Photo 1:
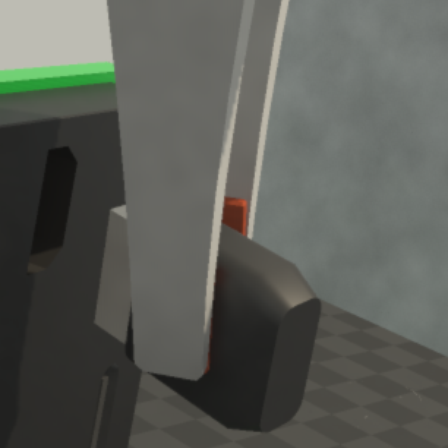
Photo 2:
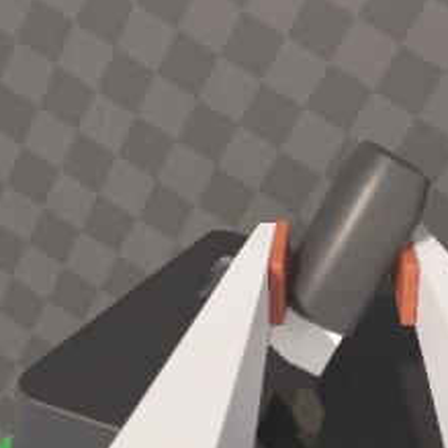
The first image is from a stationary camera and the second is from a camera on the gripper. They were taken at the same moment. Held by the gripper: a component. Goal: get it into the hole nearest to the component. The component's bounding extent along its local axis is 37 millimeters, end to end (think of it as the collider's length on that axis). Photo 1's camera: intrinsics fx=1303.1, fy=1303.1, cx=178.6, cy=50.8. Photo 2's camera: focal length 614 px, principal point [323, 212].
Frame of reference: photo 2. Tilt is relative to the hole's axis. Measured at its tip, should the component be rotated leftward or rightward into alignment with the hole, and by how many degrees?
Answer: Rightward, 14.8°
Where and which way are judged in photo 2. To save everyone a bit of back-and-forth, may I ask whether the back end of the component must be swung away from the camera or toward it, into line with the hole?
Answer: Toward
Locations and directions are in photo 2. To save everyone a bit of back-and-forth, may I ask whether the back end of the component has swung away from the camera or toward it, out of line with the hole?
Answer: Away
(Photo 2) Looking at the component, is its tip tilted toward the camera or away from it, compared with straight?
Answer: toward
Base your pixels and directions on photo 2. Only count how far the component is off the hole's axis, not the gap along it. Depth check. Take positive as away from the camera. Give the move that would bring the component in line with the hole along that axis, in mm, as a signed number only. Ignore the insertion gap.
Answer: -6.1
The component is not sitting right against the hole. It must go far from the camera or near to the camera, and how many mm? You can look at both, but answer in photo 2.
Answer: Near to the camera, by 6.1 mm.
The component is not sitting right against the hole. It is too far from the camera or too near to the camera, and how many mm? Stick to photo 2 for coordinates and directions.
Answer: Too far from the camera, by 6.1 mm.
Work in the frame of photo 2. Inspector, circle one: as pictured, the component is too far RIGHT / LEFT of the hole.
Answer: Left
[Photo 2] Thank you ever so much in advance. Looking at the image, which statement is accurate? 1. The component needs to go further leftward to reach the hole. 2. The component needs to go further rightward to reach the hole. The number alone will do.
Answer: 2
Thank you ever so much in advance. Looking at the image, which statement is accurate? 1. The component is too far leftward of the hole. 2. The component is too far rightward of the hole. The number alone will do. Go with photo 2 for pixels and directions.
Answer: 1
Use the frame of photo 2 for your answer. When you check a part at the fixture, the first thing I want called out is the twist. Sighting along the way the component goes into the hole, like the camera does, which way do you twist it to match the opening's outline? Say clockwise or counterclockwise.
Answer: clockwise
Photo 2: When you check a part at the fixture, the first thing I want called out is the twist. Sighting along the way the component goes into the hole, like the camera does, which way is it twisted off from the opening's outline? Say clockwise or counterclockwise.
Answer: counterclockwise
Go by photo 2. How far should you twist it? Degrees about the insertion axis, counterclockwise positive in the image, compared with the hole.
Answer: -10.6
